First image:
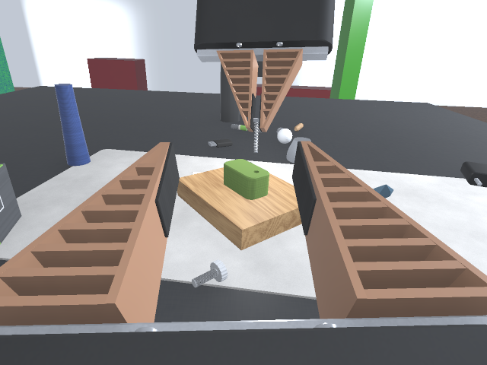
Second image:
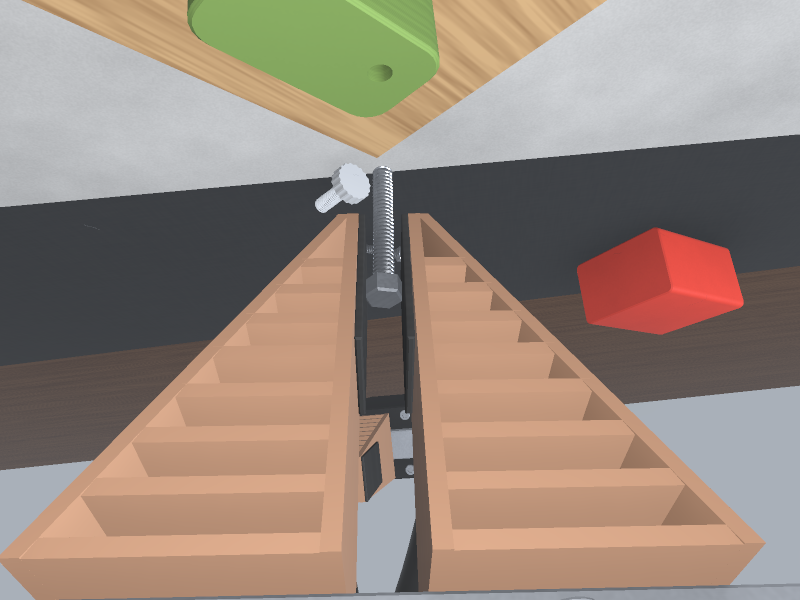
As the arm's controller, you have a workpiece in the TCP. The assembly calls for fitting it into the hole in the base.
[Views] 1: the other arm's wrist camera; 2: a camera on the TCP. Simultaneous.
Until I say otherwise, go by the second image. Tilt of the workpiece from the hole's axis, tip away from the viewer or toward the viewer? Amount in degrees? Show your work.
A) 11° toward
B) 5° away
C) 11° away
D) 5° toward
If it were straight, the workpiece would be seen about 58° from end-on
It's seen about 47° from end-on
Its back end leans 58 - 47 = 11° toward the viewer, so its tip points away from the viewer
Answer: C
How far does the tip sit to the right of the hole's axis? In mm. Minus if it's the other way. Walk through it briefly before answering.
Tip at (382, 172), hole at (379, 73)
Gap along the axis ≈ 20.3 mm
Pushed straight in, it lands at (375, 88)
Its miss has a component of 5.5 px to the left
Scale that way ≈ 4.84 px/mm
Offset = 5.5 / 4.84 = 1.1 mm
Answer: -1.1
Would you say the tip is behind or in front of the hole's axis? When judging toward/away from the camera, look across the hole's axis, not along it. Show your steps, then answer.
The second image: tip at (382, 172), hole at (379, 73)
The first image: tip at (255, 152), hole at (256, 171)
Let g be the gap along the axis, d the offset away from the second image's camera, and s the offset to the right in the second image
s ≈ -1.1 mm
In the second image it looks 18.5 mm out along the axis: 0.77 g + 0.64 d = 18.5
In the first image it looks 17.0 mm out along the axis: 0.92 g - 0.39 d - 0.03 s = 17.0
Solving: g = 20.3 mm, d = 4.4 mm
Answer: Behind
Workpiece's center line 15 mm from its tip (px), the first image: (256, 135)
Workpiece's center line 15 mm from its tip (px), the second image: (383, 232)
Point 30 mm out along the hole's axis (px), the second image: (391, 203)
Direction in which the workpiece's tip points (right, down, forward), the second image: [-0.02, -0.85, 0.53]
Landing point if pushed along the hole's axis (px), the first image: (254, 173)
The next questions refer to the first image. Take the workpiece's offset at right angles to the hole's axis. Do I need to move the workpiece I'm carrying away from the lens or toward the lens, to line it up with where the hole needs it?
I need to move it away from the lens.
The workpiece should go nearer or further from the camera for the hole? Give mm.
Further, 4.4 mm.
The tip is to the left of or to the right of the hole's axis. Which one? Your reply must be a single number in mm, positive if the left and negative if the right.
1.5
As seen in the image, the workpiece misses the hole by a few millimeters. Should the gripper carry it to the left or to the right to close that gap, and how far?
To the right, 1.5 mm
